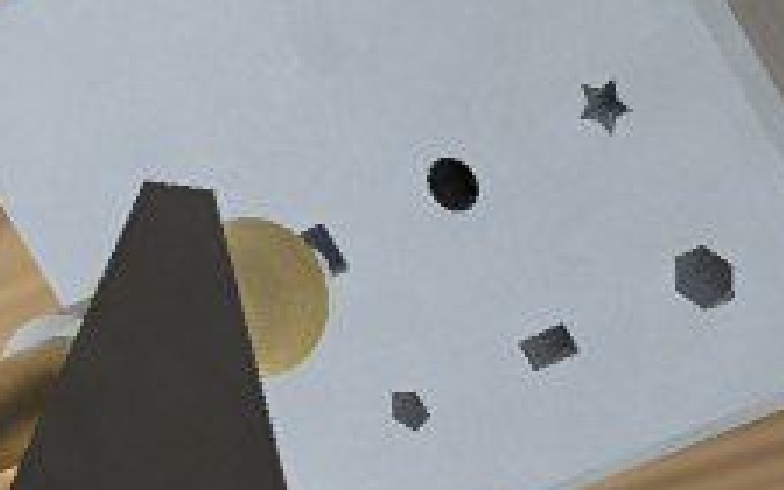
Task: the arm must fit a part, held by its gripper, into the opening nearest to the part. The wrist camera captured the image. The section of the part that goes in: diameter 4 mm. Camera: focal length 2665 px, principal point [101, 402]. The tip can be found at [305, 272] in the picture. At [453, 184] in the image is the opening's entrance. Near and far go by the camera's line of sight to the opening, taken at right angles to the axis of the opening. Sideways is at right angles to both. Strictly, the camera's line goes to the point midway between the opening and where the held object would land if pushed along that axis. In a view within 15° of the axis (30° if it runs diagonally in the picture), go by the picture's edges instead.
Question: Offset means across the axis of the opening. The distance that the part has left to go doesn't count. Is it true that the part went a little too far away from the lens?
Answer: Yes

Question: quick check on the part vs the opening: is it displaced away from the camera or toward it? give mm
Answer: away from the camera, 3.6 mm

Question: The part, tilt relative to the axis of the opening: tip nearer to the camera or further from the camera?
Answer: Further

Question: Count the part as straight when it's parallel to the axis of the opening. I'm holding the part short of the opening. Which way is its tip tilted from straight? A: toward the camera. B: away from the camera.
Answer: B

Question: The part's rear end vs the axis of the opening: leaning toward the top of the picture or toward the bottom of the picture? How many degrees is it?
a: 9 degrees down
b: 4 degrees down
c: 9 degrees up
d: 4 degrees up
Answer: d

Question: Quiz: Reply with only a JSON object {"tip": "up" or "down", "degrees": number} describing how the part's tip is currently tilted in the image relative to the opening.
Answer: {"tip": "down", "degrees": 4}

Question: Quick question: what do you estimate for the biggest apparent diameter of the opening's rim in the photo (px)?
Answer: 56

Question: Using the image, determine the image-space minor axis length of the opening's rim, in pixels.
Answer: 45

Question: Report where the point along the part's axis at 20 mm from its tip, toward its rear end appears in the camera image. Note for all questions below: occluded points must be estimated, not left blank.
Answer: [203, 320]

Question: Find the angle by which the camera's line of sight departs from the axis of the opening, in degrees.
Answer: 37

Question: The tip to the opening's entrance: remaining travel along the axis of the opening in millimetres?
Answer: 15.5 mm

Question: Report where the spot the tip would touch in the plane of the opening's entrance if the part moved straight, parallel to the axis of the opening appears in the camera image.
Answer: [413, 195]
